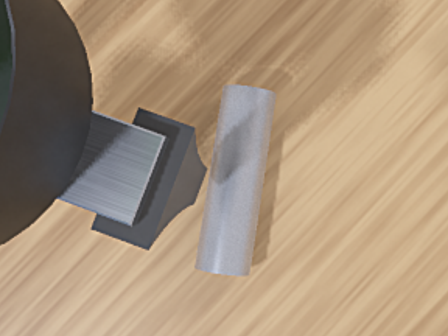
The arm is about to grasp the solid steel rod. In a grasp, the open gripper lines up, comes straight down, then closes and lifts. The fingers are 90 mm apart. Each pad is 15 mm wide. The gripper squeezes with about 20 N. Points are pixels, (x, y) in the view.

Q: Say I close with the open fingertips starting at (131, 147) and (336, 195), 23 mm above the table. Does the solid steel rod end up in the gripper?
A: No
